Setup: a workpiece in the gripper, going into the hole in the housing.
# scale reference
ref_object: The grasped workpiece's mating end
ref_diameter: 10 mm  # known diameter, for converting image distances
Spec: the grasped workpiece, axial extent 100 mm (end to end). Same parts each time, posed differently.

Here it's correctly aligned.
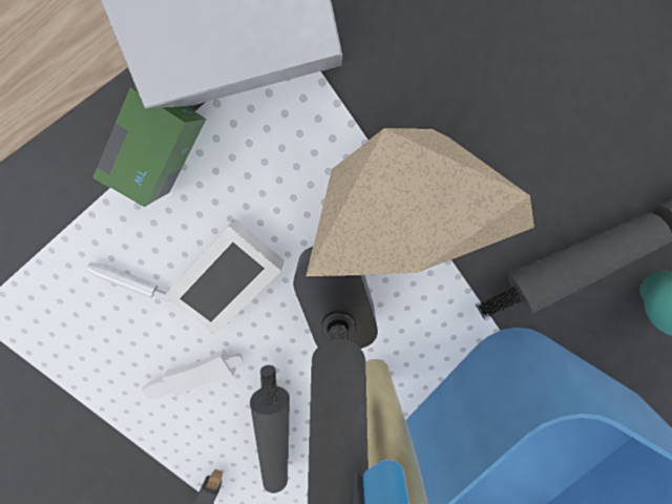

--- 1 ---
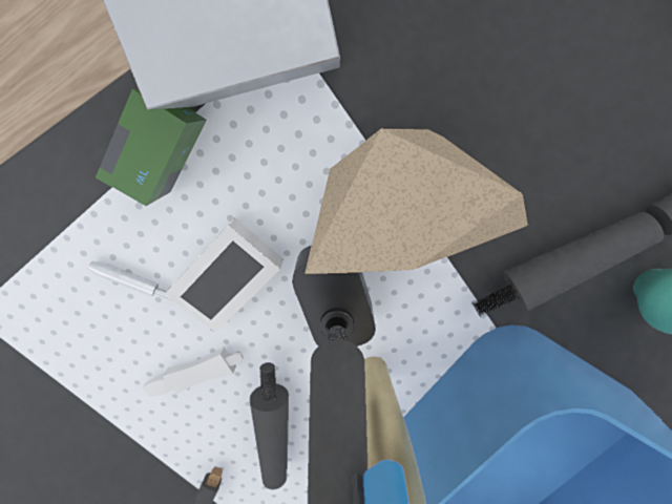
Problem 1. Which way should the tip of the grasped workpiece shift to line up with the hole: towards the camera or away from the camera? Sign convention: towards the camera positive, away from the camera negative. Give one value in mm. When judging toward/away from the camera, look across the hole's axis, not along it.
0

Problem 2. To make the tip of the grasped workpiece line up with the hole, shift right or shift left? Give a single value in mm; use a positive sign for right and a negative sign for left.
0

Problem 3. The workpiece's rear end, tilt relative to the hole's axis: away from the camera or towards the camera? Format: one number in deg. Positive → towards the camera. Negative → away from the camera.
0.2

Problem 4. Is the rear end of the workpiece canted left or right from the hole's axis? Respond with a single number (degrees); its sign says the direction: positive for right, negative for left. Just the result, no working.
0.2
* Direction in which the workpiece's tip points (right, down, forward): [-0.01, -0.38, 0.92]
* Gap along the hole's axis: 6 mm

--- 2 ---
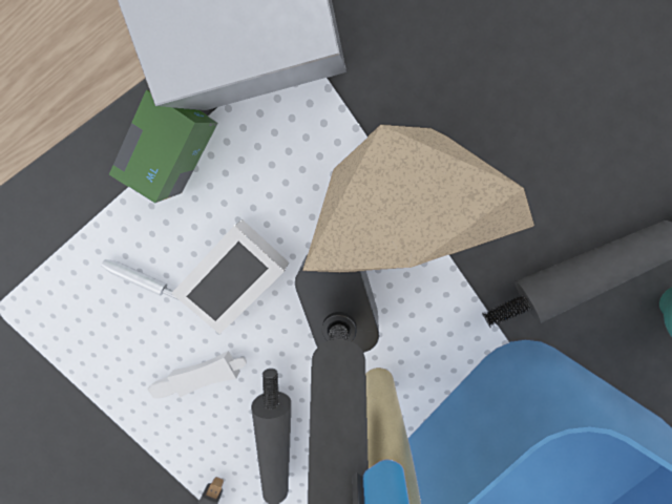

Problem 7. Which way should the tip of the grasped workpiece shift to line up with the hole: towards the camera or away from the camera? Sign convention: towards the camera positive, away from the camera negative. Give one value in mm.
0

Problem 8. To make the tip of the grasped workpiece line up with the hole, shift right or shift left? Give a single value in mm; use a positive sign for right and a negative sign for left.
0

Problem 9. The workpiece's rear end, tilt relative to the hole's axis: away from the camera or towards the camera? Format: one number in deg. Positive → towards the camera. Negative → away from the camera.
-3.3

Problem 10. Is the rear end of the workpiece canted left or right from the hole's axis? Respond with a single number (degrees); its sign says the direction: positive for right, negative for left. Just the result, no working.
4.4
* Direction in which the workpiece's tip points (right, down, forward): [0.00, -0.39, 0.92]
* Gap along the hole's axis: 2 mm

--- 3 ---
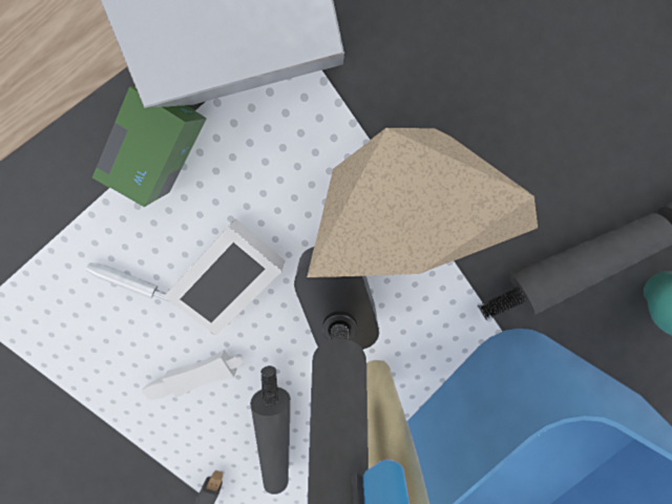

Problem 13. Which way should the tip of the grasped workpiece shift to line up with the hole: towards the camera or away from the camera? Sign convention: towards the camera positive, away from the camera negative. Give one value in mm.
0

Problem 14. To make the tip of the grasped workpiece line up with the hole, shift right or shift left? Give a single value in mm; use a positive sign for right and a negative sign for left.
0

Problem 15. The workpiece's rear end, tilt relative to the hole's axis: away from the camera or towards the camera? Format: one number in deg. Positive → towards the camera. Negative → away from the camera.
-0.2

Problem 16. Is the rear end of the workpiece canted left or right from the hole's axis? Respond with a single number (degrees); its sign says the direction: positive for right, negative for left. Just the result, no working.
-0.2
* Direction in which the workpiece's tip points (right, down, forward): [0.01, -0.39, 0.92]
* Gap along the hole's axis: 2 mm

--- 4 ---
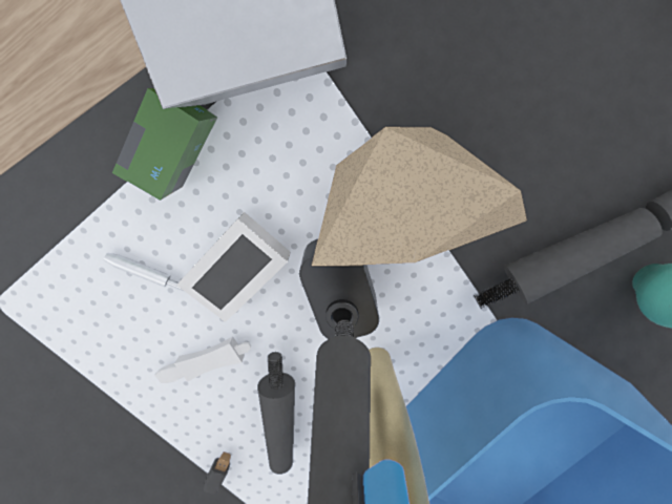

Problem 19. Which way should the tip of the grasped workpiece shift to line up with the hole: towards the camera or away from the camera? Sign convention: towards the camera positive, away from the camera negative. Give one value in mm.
-3

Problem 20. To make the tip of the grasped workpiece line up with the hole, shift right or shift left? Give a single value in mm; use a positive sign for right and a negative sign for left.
-1

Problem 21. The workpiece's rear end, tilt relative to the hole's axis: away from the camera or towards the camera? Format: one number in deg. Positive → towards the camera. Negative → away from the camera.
-1.2

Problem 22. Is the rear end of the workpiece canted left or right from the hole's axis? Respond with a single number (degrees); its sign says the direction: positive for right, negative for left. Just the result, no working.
-1.3
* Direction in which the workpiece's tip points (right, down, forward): [0.03, -0.42, 0.91]
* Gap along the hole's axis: 15 mm

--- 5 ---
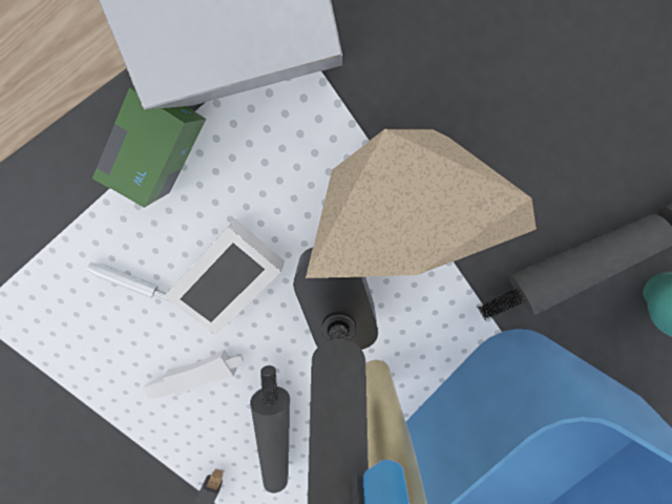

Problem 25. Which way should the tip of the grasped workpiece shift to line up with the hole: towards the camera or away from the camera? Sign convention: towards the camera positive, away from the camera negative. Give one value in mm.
0

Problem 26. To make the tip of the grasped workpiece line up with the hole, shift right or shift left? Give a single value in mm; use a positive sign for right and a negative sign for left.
0

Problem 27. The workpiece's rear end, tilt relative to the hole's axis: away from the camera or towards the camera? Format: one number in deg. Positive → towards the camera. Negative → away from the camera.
0.3

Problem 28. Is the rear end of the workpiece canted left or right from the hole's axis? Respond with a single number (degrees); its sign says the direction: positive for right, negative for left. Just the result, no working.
0.4
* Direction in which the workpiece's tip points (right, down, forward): [0.00, -0.39, 0.92]
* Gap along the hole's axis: 2 mm

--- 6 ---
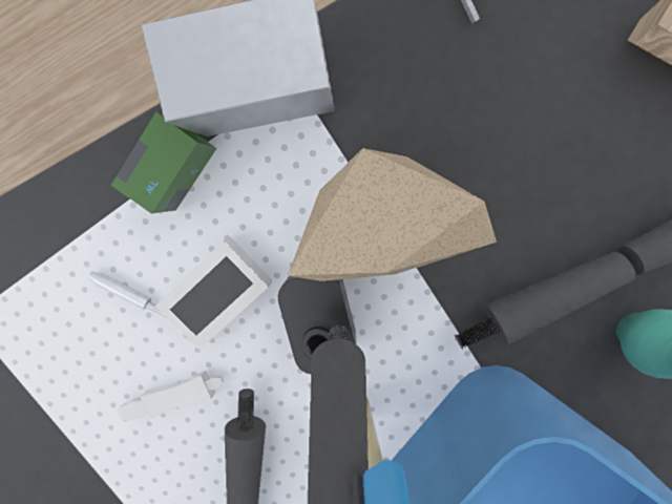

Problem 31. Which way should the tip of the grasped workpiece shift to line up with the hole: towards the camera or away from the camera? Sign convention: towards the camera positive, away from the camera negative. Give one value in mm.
-12

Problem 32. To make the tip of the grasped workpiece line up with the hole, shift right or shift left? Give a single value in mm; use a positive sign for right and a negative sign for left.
-10

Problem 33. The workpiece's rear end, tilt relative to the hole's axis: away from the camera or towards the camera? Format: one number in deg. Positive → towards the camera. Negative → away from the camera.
-12.4

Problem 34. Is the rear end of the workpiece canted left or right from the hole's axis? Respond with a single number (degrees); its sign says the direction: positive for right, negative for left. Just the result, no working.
3.6
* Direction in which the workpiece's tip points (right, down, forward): [0.00, -0.39, 0.92]
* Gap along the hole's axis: 6 mm

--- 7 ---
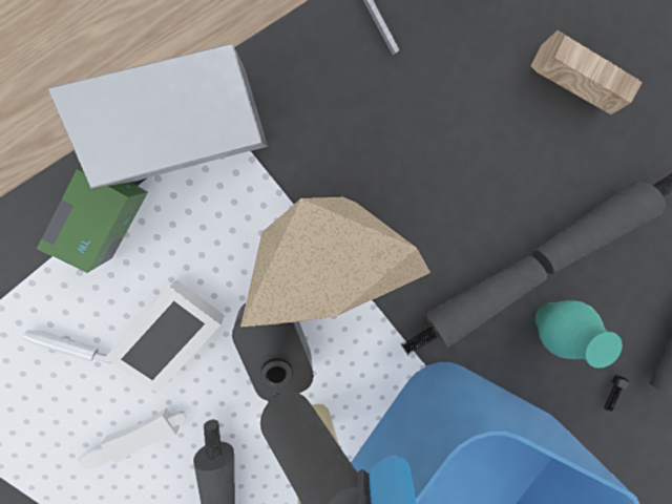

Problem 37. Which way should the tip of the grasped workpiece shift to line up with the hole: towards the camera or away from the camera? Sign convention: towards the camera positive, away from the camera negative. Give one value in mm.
3

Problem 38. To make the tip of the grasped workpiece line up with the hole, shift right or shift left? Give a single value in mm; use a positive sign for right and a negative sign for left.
-1

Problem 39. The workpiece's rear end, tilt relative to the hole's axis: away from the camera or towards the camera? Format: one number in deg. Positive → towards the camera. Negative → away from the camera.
16.4

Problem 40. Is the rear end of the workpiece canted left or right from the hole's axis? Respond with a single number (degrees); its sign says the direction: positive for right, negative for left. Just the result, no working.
12.6
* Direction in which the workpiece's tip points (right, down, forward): [-0.36, 0.02, 0.93]
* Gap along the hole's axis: 20 mm
